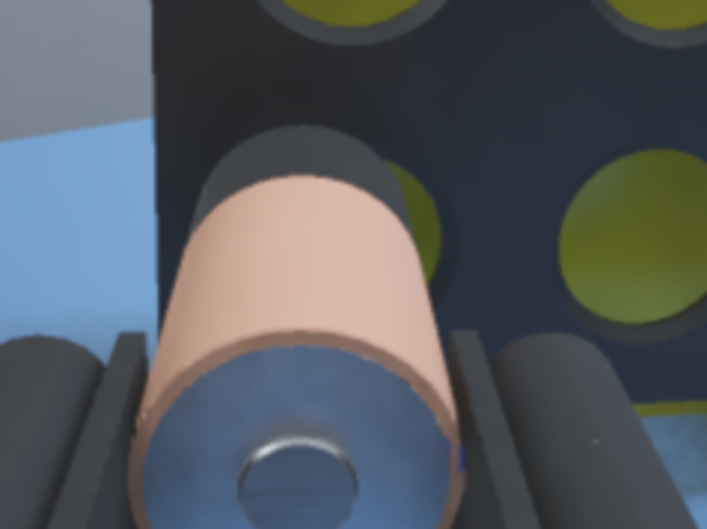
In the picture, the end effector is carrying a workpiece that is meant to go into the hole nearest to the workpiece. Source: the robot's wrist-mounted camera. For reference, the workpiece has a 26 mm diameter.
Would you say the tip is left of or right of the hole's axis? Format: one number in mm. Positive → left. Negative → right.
+4.6

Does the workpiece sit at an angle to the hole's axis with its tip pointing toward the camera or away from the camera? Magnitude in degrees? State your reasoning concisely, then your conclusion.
If it were straight, the workpiece would be seen about 22° from end-on
It's seen about 23° from end-on
Its rear end leans 23 - 22 = 1° away from the camera, so its tip points toward the camera
Answer: Toward, 1°

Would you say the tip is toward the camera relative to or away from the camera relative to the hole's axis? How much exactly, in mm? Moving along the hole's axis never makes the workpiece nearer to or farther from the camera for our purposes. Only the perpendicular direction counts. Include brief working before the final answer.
Tip at (302, 224), hole at (345, 251)
Gap along the axis ≈ 6.5 mm
Pushed straight in, it lands at (299, 206)
Its miss has a component of 54.5 px toward the camera
Scale that way ≈ 7.1 px/mm
Offset = 54.5 / 7.1 = 7.7 mm
Answer: Toward, 7.7 mm

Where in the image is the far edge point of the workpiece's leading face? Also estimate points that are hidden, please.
(323, 317)

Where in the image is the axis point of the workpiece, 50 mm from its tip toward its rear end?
(298, 482)

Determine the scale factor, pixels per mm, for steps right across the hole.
7.6

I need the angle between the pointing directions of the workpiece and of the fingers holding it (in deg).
0°

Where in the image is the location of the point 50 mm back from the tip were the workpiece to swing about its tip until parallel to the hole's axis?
(343, 465)

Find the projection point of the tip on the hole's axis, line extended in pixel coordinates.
(350, 271)

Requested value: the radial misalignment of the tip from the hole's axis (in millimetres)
9.0 mm
